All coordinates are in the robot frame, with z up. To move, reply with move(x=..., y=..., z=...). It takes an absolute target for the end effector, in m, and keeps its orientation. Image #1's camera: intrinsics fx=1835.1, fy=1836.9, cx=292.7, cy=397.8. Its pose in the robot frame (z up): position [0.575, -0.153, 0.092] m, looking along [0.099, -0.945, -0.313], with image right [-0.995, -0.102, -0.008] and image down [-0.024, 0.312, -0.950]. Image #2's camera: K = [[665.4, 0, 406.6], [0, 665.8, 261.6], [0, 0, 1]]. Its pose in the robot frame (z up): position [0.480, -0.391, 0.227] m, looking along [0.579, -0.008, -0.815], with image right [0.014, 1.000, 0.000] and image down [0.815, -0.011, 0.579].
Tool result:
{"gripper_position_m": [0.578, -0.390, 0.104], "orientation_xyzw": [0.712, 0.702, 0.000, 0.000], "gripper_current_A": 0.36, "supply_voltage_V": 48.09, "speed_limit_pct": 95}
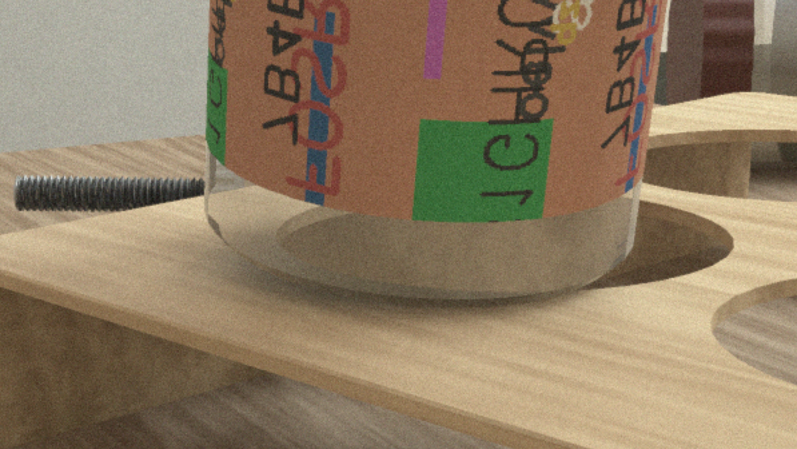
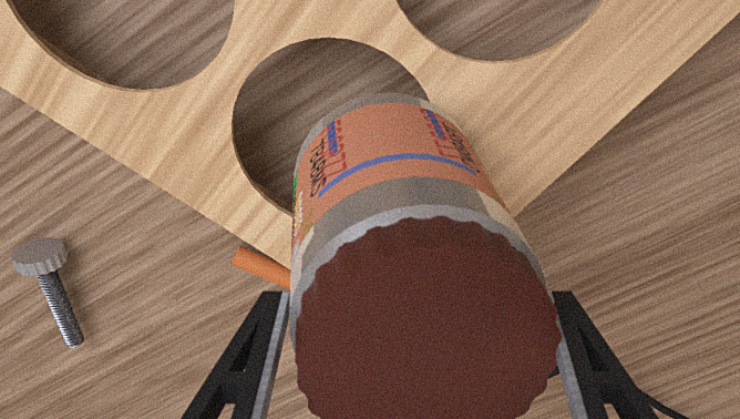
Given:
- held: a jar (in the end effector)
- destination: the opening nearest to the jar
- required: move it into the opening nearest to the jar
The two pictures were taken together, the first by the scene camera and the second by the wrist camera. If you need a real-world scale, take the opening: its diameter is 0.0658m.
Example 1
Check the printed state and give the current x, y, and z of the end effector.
[0.578, -0.390, 0.104]
